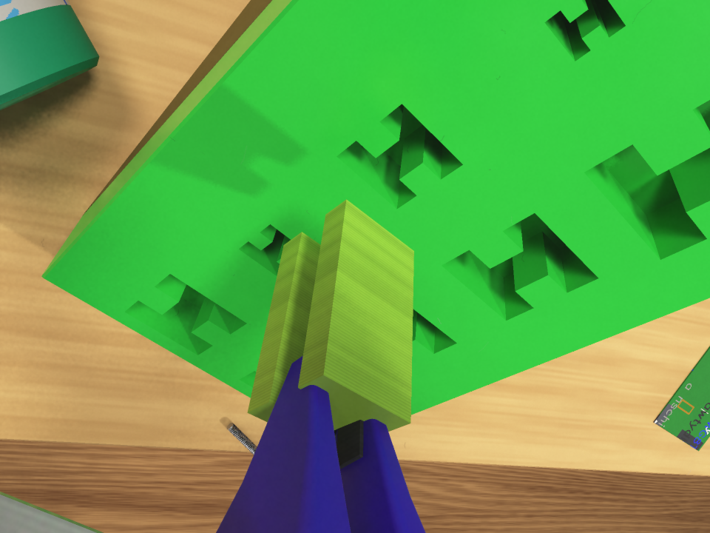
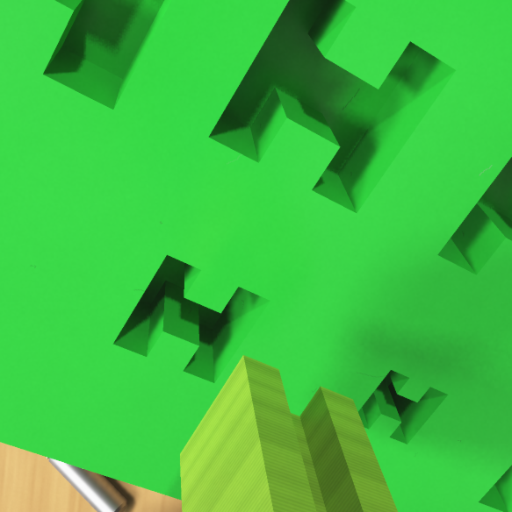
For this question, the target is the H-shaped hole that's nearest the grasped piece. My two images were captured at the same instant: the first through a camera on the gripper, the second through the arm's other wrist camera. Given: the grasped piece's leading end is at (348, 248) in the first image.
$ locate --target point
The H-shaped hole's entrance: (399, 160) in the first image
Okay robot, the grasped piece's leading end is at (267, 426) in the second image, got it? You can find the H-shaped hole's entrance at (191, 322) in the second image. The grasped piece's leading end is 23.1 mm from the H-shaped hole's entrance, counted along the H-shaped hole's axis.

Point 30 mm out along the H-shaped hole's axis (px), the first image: (389, 238)
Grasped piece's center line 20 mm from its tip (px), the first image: (340, 312)
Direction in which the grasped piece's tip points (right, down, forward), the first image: [0.08, -0.75, 0.66]
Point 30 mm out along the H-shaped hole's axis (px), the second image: (192, 428)
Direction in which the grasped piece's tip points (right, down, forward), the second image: [-0.17, -0.37, 0.91]
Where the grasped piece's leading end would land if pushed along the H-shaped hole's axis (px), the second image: (256, 347)
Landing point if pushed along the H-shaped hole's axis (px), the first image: (359, 190)

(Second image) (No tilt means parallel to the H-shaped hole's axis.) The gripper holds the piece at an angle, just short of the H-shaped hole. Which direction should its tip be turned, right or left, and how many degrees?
Right, 2.5 degrees

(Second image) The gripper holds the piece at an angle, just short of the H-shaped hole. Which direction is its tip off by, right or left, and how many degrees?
Left, 2.5 degrees

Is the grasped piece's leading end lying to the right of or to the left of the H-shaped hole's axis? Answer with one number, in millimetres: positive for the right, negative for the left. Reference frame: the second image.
12.7

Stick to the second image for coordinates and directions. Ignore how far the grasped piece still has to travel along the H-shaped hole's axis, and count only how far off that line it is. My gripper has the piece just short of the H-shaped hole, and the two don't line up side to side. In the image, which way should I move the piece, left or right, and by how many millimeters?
Left, 12.7 mm

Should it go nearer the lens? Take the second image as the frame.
Yes

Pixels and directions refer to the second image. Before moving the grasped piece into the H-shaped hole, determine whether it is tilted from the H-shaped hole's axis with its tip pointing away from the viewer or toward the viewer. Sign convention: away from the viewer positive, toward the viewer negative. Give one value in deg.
3.3

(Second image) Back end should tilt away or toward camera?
away
